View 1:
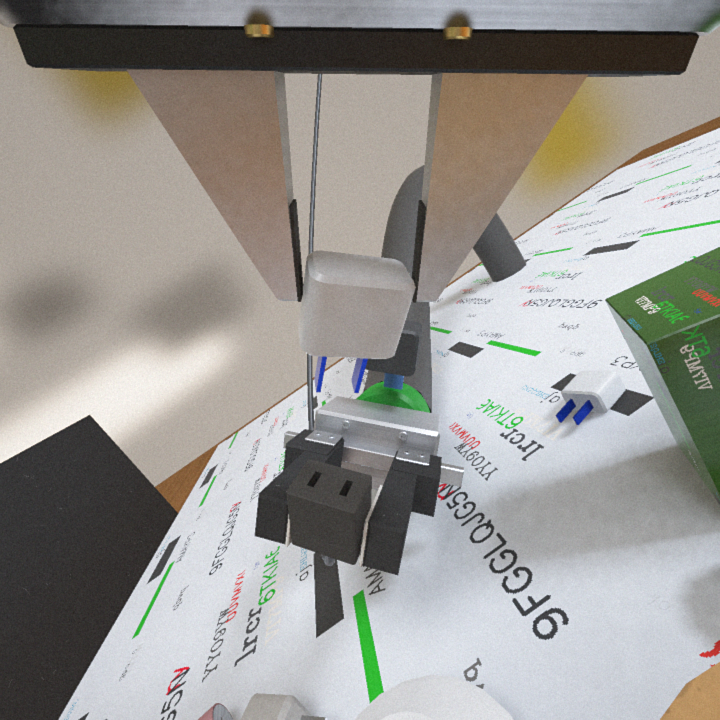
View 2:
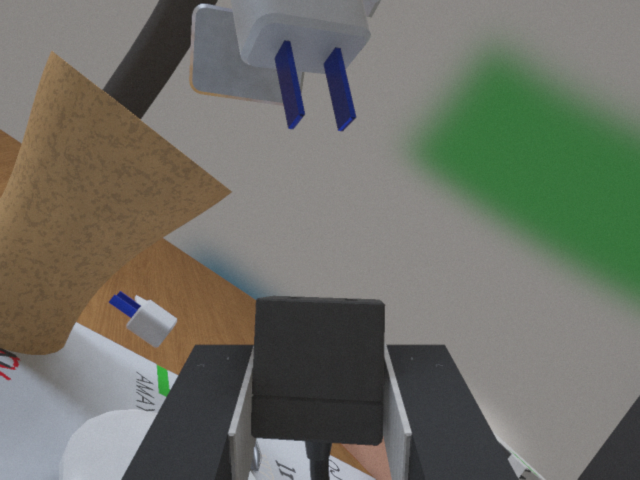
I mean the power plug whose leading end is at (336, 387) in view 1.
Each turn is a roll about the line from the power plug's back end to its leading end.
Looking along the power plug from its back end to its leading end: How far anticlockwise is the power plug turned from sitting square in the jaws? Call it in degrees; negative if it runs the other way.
10
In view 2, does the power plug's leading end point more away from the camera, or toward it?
Toward
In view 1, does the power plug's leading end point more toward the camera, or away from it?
Away
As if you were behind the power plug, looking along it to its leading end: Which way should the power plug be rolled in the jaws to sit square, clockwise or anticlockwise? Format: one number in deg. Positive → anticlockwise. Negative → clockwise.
-10
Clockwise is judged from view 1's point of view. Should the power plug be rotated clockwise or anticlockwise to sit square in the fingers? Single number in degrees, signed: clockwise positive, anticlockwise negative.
10
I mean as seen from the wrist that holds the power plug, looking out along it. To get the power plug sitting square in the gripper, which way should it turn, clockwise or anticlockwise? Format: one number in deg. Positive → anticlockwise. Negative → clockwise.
-10
